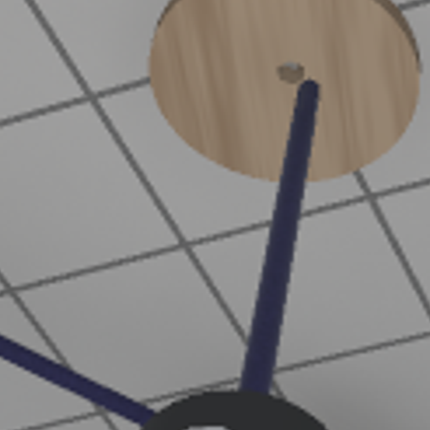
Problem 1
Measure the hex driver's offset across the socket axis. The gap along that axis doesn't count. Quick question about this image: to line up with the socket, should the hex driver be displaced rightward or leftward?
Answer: It should be displaced leftward.
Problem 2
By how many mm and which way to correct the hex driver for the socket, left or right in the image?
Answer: 3 mm left
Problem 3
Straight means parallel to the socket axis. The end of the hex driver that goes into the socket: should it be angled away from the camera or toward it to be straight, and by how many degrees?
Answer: Toward the camera, 14°
